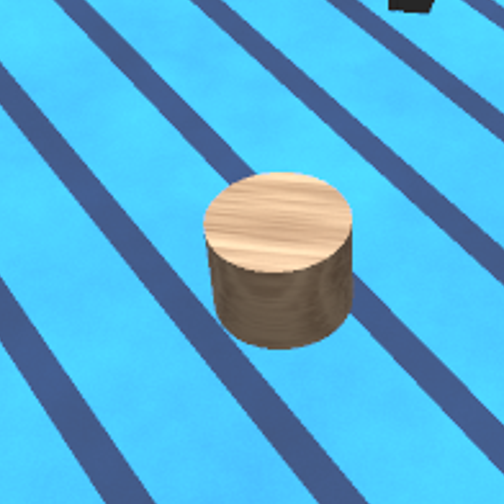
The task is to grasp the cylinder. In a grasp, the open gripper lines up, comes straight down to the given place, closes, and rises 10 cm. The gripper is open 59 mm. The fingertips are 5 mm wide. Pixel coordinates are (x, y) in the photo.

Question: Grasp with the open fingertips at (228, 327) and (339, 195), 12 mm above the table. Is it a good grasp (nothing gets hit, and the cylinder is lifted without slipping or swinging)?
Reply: Yes.
